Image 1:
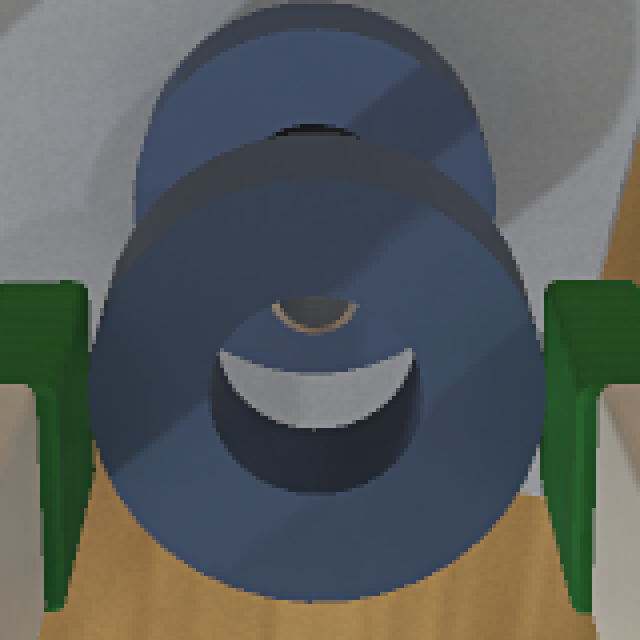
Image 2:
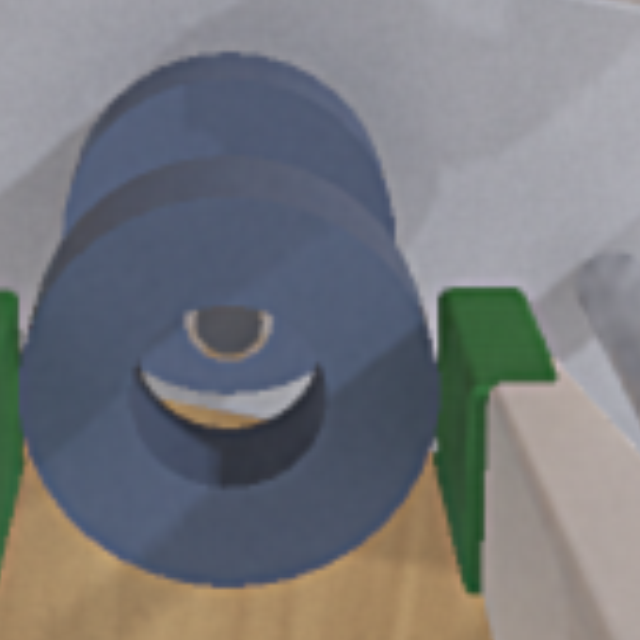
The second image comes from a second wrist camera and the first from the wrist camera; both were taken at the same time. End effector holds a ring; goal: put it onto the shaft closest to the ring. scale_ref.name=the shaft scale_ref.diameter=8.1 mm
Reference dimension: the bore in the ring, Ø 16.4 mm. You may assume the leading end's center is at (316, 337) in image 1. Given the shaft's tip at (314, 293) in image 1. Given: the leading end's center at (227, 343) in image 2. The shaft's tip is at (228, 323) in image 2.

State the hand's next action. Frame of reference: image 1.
It's lined up and straight, so slide it straight on.
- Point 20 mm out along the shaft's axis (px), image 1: (314, 385)
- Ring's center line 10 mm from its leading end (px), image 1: (316, 385)
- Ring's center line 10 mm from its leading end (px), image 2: (228, 387)
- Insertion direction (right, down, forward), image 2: [0.03, -0.27, 0.96]
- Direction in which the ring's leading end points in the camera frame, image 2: [0.03, -0.27, 0.96]
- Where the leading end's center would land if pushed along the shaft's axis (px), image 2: (227, 313)
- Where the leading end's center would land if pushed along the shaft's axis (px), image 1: (315, 304)

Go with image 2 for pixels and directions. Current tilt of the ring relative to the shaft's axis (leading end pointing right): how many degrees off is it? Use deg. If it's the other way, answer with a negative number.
0

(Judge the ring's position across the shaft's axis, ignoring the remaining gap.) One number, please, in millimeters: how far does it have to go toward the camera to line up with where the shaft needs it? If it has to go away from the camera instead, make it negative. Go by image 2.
-1.0 mm

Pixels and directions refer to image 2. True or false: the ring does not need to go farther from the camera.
False

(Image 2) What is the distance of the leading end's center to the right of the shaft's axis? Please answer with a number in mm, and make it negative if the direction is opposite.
-0.1
